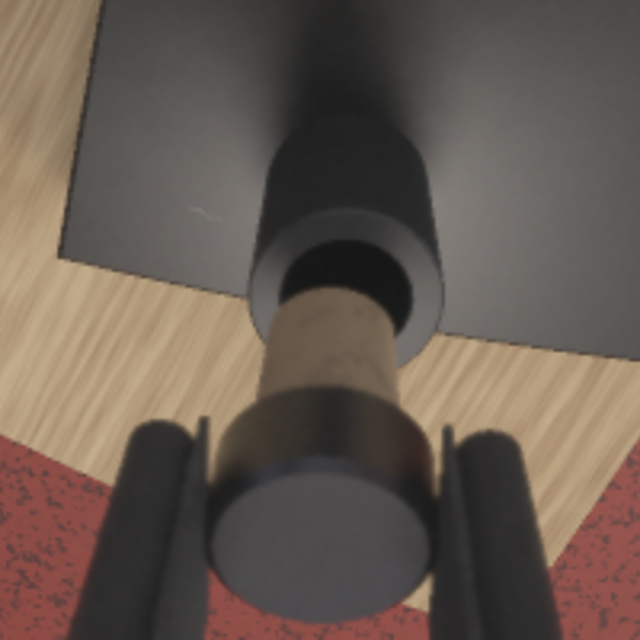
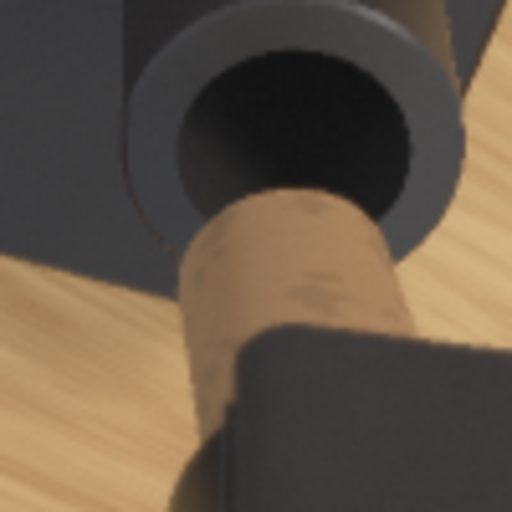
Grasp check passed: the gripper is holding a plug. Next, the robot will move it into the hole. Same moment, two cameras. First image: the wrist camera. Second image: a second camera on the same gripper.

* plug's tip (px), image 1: (330, 340)
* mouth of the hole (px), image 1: (346, 299)
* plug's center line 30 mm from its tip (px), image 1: (321, 531)
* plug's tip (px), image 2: (284, 281)
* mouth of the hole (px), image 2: (294, 155)
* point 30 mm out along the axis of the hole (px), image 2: (315, 454)
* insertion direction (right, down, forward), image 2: [-0.07, -0.70, 0.71]
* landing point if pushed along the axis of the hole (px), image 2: (278, 174)
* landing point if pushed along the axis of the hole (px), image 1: (332, 292)
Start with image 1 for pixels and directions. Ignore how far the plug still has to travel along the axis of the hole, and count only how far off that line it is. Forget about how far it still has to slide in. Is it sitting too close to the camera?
Yes
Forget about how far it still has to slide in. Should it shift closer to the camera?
No
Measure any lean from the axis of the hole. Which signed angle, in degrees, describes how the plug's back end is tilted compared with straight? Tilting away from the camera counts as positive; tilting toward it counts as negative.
+7°
